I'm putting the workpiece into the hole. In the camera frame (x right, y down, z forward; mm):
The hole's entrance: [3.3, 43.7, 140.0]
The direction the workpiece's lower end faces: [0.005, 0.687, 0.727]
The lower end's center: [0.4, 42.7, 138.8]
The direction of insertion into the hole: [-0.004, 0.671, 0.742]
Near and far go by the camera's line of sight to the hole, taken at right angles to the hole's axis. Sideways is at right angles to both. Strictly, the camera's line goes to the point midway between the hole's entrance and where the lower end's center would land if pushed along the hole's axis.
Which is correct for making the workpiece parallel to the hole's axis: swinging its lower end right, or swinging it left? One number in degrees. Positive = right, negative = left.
-1
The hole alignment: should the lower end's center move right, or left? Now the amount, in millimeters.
right, 2.9 mm
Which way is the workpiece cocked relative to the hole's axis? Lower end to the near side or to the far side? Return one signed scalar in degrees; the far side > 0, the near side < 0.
-1
